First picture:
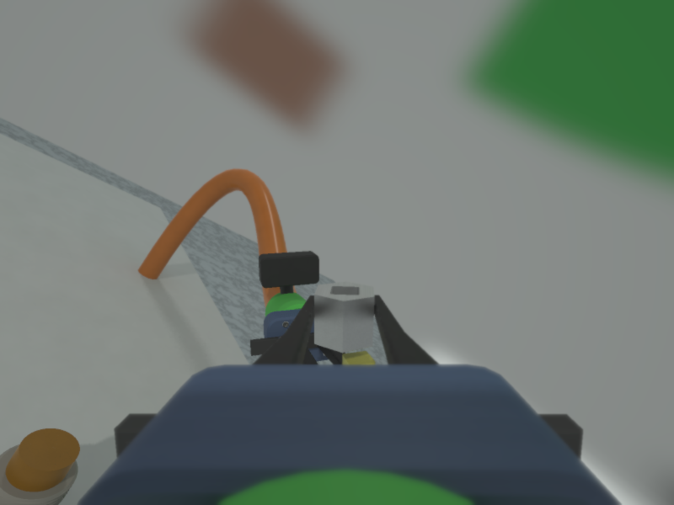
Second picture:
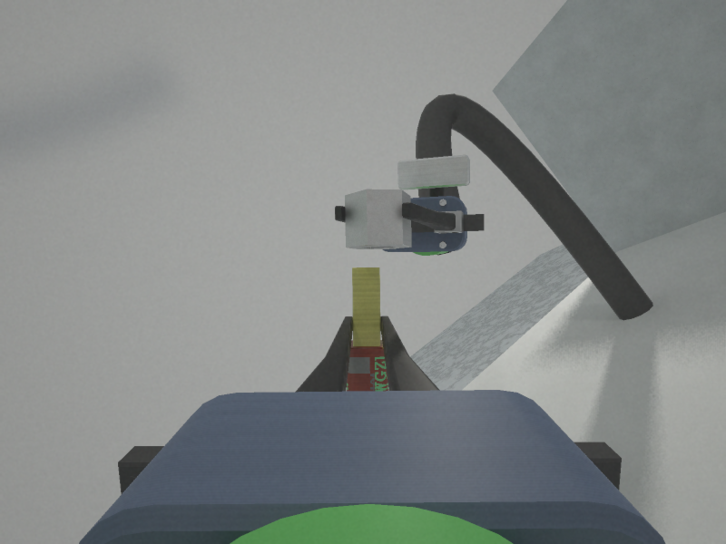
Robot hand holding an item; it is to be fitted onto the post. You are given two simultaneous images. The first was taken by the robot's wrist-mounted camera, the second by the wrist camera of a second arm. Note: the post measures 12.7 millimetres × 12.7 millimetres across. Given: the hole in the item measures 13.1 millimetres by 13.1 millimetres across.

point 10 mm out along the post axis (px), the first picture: [358, 338]
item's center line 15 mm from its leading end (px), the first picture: [344, 308]
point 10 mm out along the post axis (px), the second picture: [365, 246]
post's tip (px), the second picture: [366, 267]
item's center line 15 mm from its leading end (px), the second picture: [378, 214]
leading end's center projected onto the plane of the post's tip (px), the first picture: [343, 356]
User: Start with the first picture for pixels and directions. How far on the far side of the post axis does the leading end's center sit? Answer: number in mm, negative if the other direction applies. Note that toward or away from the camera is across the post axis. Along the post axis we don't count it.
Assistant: 1.5
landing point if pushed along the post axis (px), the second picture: [379, 267]
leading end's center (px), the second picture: [379, 247]
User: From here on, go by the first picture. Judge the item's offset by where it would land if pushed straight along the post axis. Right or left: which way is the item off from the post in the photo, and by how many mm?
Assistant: Left, 7.1 mm
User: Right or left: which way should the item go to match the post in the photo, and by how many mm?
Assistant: Right, 7.1 mm
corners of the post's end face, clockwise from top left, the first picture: [341, 353], [366, 350], [376, 362], [350, 366]
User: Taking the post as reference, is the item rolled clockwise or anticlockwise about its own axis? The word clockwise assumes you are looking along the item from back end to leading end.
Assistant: clockwise
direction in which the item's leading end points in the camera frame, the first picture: [-0.02, 0.98, 0.19]
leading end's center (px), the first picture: [343, 338]
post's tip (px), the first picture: [358, 358]
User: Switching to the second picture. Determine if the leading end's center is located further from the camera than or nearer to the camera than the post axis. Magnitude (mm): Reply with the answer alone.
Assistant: 3.7 mm nearer
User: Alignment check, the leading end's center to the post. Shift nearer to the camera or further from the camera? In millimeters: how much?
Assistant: 3.7 mm further
